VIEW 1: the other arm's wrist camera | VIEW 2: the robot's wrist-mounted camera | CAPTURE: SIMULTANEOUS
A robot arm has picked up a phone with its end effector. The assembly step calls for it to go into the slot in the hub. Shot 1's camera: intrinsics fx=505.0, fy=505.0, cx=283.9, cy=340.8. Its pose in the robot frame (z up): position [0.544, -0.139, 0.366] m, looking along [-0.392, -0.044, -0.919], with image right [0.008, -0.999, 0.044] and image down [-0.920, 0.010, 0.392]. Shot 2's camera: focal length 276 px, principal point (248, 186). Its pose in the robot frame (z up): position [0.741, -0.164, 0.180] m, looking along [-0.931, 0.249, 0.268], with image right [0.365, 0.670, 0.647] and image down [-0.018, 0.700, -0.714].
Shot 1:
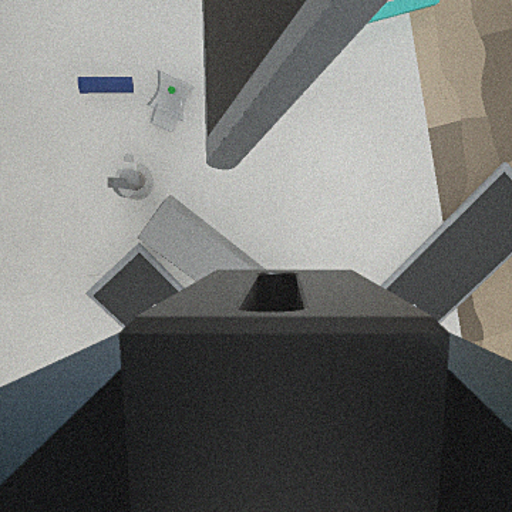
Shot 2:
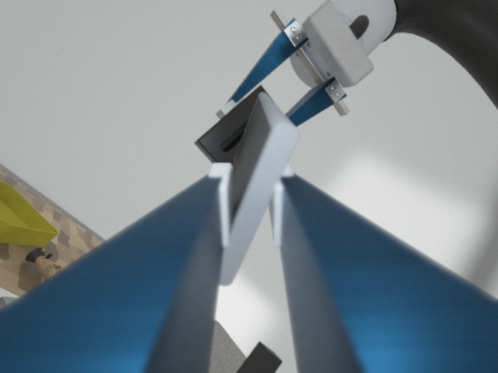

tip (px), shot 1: (277, 98)
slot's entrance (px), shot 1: (274, 285)
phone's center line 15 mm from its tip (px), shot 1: (273, 22)
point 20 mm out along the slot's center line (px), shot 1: (274, 166)
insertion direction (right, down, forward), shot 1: [0.00, 0.98, 0.21]
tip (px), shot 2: (250, 129)
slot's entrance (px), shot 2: (247, 127)
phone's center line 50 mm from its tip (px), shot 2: (250, 145)
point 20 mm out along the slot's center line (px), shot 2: (253, 125)
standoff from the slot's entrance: 32.2 mm
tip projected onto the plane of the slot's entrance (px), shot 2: (241, 132)
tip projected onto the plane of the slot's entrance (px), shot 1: (277, 281)
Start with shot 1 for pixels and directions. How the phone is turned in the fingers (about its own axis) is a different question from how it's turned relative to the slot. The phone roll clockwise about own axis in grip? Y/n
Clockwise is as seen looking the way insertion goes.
yes
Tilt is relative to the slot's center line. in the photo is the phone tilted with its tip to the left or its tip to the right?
right
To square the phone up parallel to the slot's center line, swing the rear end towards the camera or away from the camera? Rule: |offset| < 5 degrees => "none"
towards
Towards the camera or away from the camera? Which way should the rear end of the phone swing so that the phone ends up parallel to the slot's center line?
towards
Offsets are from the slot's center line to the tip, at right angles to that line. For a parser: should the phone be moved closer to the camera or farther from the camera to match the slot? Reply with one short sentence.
It should be moved closer to the camera.
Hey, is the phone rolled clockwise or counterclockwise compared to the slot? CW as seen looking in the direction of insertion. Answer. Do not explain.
counterclockwise
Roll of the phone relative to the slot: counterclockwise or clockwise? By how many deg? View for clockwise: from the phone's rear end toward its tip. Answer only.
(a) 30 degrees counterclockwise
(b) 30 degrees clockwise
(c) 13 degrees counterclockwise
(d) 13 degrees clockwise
a
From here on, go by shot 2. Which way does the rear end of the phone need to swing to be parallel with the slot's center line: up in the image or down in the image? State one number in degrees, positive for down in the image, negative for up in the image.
-15
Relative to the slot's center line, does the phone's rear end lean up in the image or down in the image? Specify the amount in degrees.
down, 15 degrees
